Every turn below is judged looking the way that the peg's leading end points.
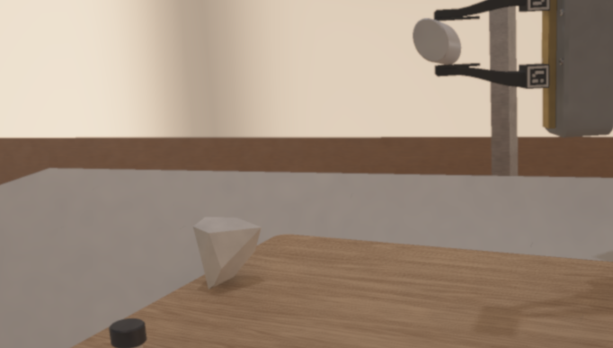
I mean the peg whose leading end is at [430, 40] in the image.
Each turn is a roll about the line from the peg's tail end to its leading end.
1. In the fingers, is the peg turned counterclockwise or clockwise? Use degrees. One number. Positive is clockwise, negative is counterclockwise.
28

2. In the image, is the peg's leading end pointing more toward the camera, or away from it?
toward
